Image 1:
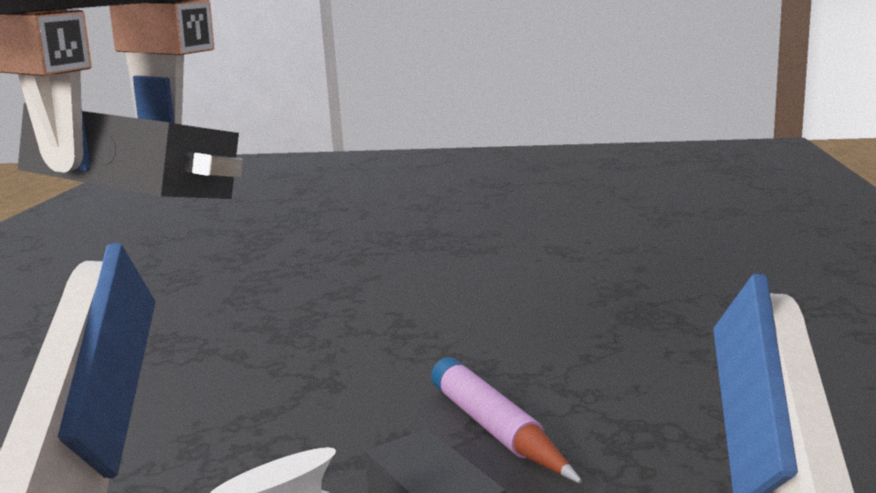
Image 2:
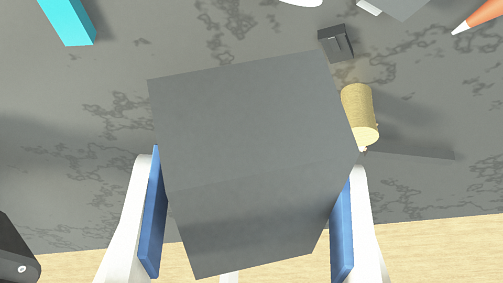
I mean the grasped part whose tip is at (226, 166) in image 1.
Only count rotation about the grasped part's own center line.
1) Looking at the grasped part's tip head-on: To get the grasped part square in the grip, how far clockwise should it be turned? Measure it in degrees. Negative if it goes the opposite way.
-16

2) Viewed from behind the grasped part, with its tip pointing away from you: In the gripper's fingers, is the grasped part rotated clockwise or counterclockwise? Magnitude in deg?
16° counterclockwise

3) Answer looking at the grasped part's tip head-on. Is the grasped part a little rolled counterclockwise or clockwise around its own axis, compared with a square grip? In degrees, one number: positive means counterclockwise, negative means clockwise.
-16
